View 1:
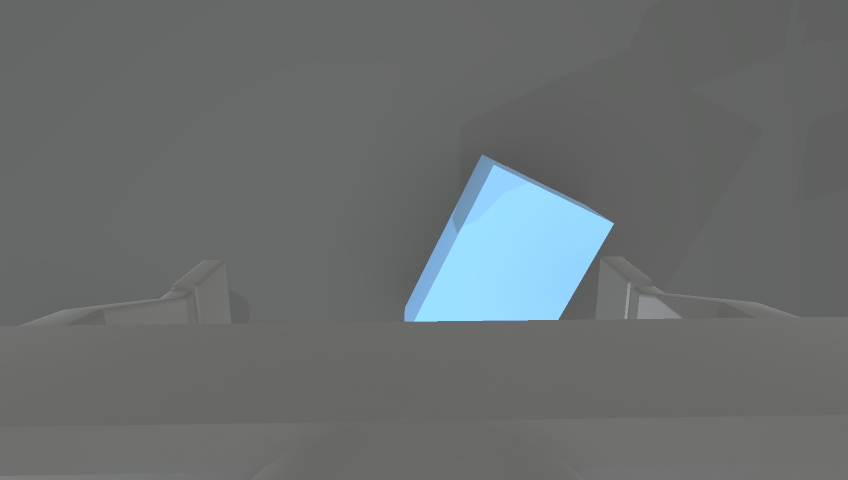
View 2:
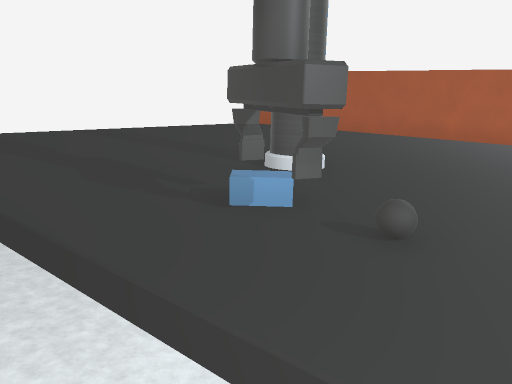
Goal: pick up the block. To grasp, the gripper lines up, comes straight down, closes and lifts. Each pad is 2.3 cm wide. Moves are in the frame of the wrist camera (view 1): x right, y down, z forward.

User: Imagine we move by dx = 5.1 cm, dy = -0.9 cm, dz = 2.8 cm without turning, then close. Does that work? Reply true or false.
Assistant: true

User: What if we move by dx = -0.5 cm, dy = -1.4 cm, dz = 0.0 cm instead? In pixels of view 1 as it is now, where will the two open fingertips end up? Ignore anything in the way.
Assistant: (214, 252) and (580, 249)

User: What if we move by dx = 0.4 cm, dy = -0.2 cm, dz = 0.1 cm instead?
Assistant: (243, 294) and (607, 290)

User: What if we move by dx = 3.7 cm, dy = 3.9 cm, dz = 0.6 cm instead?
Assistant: (362, 431) and (713, 426)

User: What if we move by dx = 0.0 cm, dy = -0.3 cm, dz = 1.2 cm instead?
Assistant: (244, 288) and (584, 285)

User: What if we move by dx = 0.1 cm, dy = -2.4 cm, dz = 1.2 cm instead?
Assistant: (245, 220) and (586, 217)
